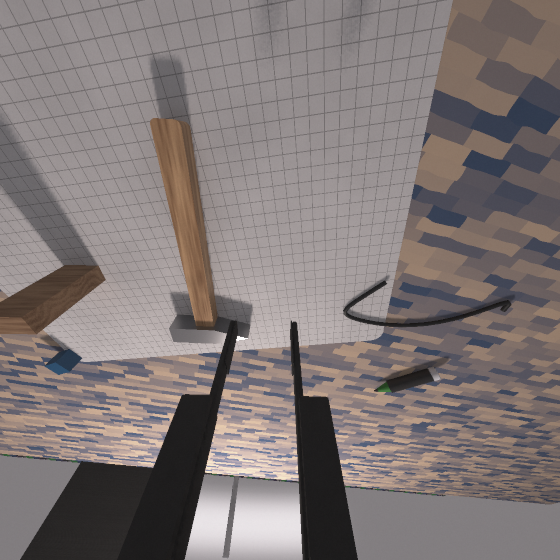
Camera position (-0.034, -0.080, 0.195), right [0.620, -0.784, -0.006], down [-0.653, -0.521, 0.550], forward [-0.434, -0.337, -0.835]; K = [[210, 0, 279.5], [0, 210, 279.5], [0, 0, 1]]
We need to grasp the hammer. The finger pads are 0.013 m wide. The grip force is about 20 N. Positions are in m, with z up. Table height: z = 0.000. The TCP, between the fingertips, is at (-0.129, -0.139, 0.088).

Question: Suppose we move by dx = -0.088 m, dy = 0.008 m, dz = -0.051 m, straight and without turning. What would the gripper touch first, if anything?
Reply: Nothing

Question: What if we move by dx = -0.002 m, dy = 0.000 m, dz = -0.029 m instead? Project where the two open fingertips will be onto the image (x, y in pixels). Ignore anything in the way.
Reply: (242, 301) and (287, 302)

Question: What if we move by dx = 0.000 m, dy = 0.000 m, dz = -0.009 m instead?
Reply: (239, 318) and (289, 318)

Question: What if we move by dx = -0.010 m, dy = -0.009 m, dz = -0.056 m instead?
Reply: (249, 294) and (288, 294)

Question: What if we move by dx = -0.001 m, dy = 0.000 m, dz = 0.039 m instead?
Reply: (224, 376) and (292, 378)
